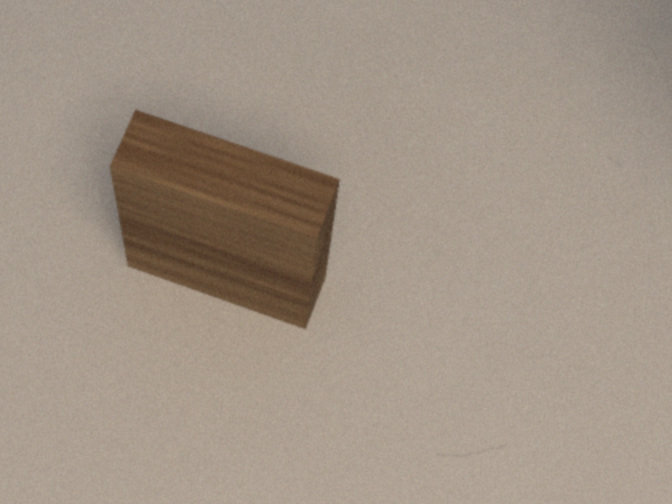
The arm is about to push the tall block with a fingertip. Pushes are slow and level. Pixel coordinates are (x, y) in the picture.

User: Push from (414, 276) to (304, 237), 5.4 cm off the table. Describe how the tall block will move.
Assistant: It slides along with almost no turn.
